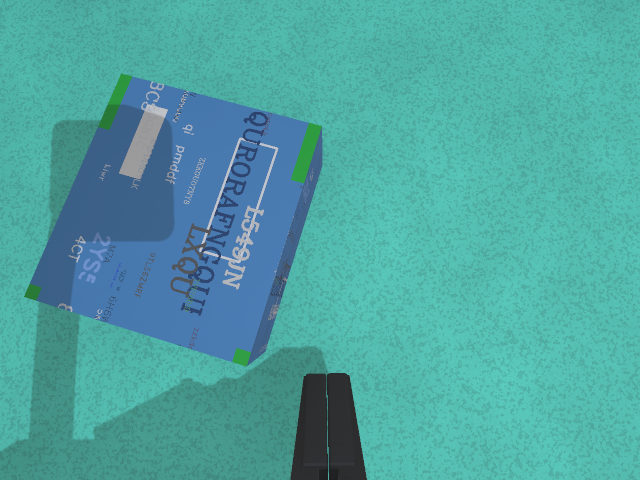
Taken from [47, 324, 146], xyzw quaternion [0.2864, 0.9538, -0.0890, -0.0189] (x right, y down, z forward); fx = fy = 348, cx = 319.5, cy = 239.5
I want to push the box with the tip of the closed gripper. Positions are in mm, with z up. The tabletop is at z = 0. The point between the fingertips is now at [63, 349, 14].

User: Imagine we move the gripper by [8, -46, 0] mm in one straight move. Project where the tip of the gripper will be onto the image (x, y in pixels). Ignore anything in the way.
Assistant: [241, 292]

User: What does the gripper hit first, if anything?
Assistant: The box

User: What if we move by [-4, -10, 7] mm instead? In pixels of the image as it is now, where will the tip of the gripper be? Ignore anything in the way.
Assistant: [320, 362]

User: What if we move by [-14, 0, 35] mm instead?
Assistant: [373, 388]
